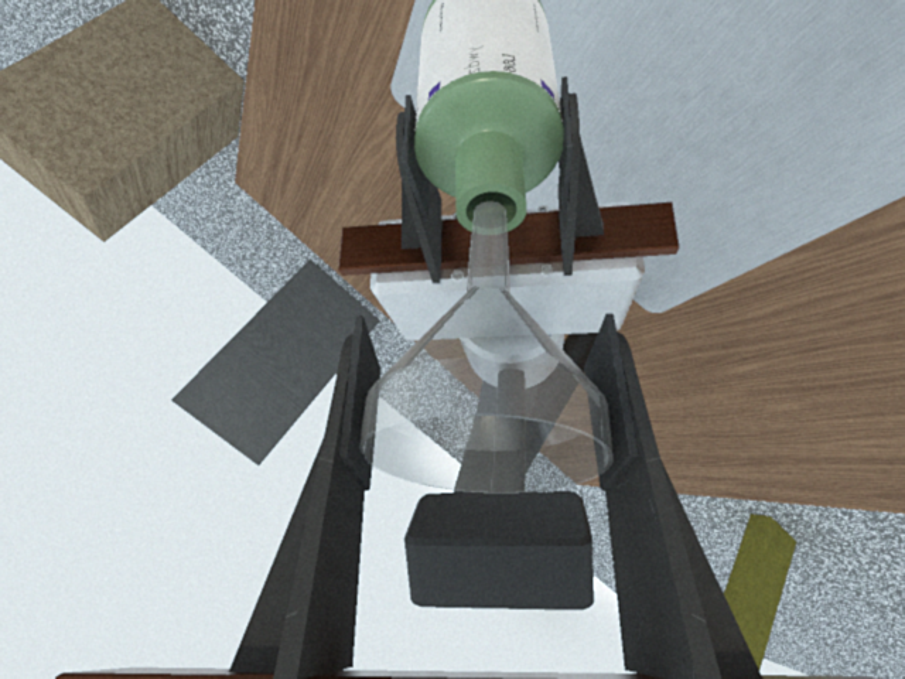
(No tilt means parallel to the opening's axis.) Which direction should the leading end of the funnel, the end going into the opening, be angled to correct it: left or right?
left
